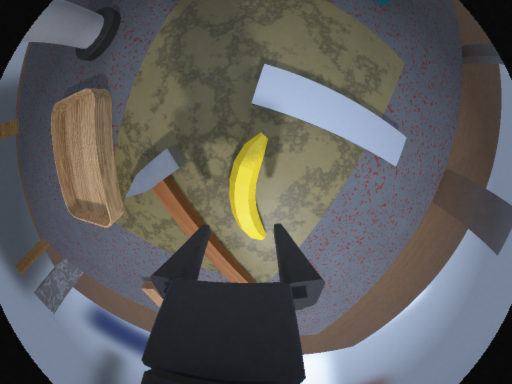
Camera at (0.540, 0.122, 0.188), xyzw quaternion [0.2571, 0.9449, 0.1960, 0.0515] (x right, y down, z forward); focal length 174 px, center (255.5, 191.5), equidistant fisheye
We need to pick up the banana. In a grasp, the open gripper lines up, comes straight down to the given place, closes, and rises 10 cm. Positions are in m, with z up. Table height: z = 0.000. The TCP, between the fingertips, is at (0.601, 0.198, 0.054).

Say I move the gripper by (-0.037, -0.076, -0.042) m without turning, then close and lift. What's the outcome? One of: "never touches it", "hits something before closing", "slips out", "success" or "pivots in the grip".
never touches it

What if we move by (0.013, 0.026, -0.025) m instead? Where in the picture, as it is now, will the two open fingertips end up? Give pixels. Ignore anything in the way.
(219, 237) and (271, 236)

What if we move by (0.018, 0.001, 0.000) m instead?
(197, 236) and (258, 236)

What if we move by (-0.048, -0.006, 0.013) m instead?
(248, 209) and (322, 207)

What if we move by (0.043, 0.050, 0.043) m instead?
(201, 301) and (261, 304)

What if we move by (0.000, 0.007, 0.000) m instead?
(214, 234) and (277, 234)
